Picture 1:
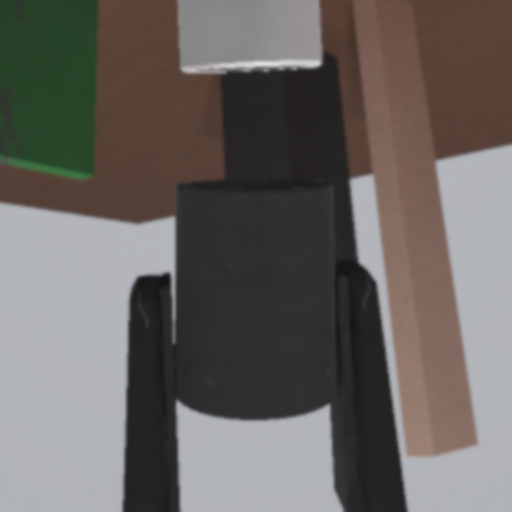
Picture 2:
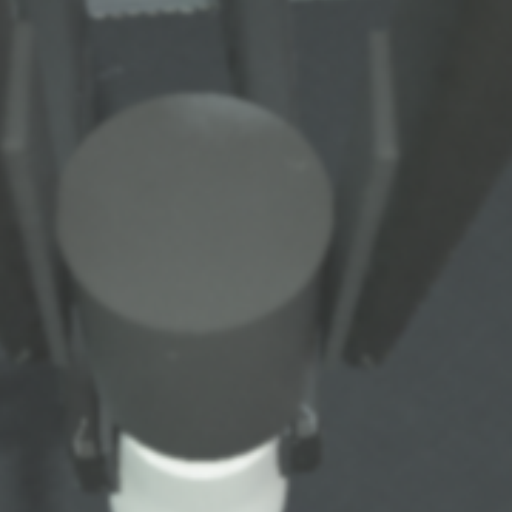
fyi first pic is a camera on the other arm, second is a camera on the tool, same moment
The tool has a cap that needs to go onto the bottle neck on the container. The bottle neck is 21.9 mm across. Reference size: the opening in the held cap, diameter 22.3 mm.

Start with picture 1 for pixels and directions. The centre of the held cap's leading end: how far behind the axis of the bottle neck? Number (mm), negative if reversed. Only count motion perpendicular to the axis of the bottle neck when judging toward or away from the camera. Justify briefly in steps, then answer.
Picture 1: leading end at (254,184), bottle neck at (251,68)
Picture 2: leading end at (203,363), bottle neck at (201,396)
Let g be the gap along the axis, d the offset away from picture 1's camera, and s the offset to the right in picture 1
s ≈ -0.4 mm
In picture 1 it looks 18.4 mm out along the axis: 1.0 g + 0.04 d = 18.4
In picture 2 it looks 3.8 mm out along the axis: 0.38 g - 0.91 d + 0.14 s = 3.8
Solving: g = 18.3 mm, d = 3.4 mm
=> +3.4
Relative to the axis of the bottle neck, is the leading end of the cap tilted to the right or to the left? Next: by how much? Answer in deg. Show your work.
Leading end at (254,184)
30 mm back along its center line: (255,380)
If it were straight, that would be at (262,377)
The difference has a component of 7.4 px to the left
At about 6.42 px/mm, that's 7.4 / 6.42 = 1.2 mm
Its back end leans asin(1.2 / 30) = 2° that way, so its leading end points to the right
=> right, 2 deg
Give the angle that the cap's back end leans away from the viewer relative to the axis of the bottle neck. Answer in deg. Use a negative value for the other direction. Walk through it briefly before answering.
Leading end at (254,184)
30 mm back along its center line: (255,380)
If it were straight, that would be at (262,377)
The difference has a component of 2.7 px toward the viewer
At about 2.36 px/mm, that's 2.7 / 2.36 = 1.1 mm
Its back end leans asin(1.1 / 30) = 2° that way, so its leading end points away from the viewer
=> -2
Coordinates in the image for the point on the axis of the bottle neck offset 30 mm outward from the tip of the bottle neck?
(260,263)
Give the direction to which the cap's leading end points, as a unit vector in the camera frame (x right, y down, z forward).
[-0.01, -1.00, 0.09]
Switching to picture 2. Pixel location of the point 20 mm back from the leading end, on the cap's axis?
(198,273)
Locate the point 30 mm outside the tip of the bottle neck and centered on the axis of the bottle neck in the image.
(205,287)
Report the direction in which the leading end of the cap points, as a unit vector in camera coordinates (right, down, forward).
[-0.01, 0.34, 0.94]
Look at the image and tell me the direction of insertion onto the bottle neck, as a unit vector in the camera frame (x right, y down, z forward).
[-0.05, 0.31, 0.95]
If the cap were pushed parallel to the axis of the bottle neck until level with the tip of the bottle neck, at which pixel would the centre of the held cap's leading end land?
(201,422)
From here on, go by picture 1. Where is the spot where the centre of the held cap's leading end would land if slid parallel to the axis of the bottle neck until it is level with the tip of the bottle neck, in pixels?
(249,69)
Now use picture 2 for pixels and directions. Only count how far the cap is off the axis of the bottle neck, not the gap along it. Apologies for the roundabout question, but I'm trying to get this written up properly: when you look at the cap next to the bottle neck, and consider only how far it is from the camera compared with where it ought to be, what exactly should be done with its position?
Move it farther from the camera
